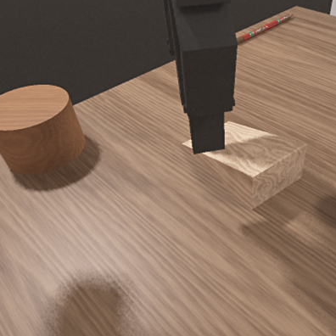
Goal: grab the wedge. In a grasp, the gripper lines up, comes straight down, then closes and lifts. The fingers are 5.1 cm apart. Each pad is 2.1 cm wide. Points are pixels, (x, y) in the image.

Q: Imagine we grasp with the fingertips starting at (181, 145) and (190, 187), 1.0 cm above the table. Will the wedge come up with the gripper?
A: No
